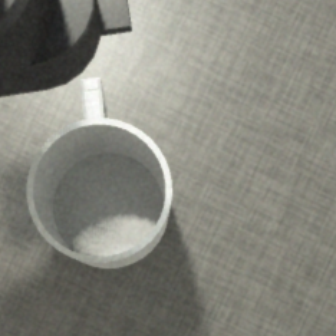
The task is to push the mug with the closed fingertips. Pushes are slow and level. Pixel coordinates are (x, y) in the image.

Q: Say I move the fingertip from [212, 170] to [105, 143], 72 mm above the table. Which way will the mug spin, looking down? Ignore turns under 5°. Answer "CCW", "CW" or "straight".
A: CCW
